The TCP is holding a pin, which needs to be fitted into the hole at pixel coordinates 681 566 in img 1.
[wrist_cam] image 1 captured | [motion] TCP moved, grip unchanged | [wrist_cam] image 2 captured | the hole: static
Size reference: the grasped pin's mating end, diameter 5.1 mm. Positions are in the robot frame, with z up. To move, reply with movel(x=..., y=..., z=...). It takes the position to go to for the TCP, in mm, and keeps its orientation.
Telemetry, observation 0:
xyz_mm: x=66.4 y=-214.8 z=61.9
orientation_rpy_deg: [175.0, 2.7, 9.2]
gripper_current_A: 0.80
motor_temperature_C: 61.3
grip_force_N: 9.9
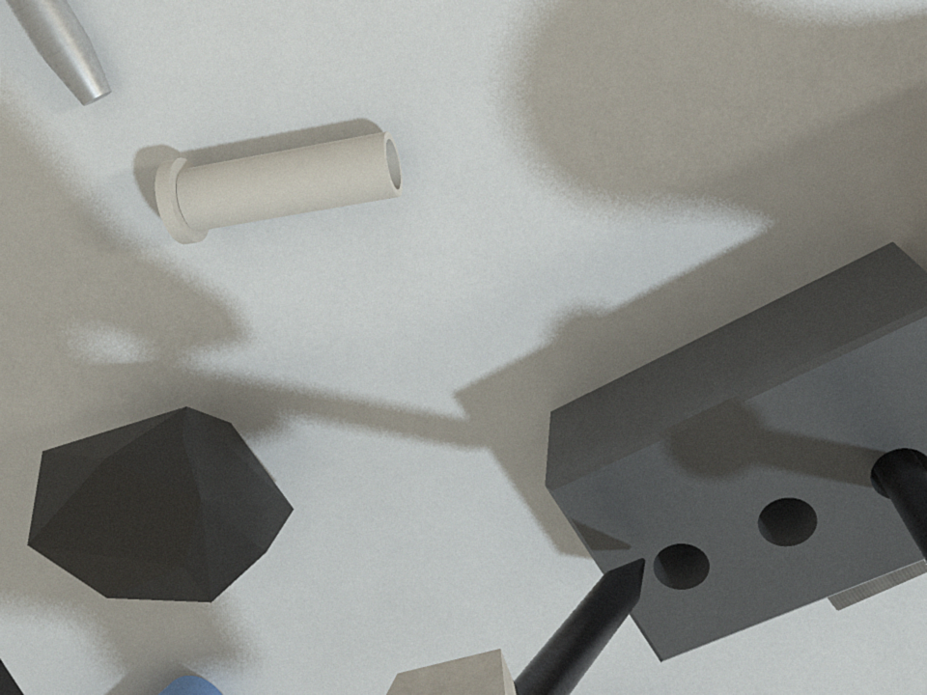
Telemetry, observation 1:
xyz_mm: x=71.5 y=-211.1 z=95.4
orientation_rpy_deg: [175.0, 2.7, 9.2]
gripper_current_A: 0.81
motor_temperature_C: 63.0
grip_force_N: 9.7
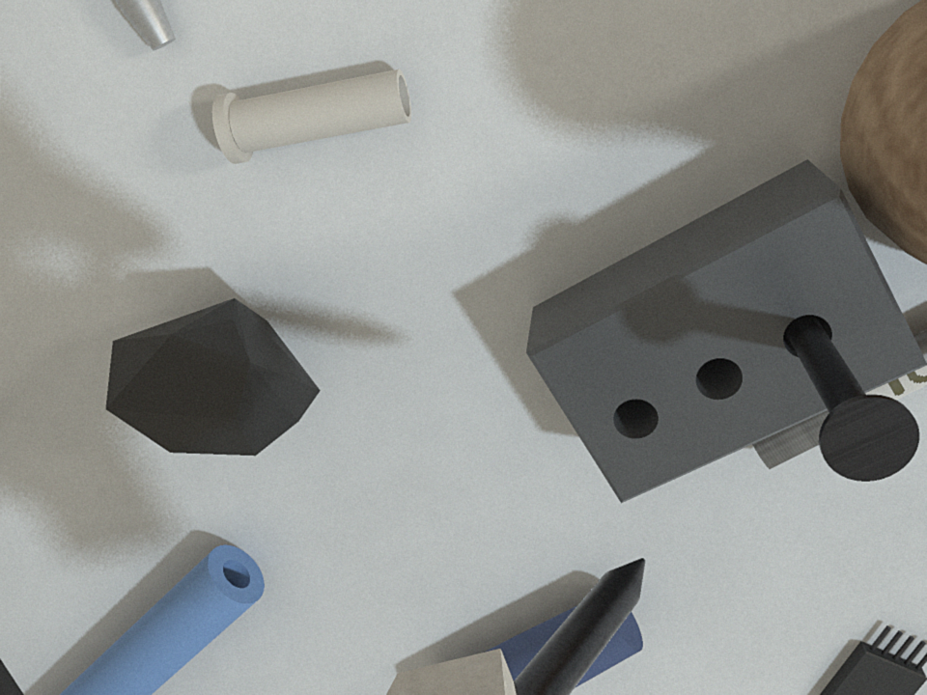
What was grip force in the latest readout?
9.7 N
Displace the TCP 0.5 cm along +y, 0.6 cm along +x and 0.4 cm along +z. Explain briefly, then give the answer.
Now at x=71.5 y=-211.1 z=95.4
Move by x=6.0 y=5.0 z=4.0
x: 71.5 + 6.0 = 77.5
y: -211.1 + 5.0 = -206.1
z: 95.4 + 4.0 = 99.4
Answer: movel(x=77.5, y=-206.1, z=99.4)
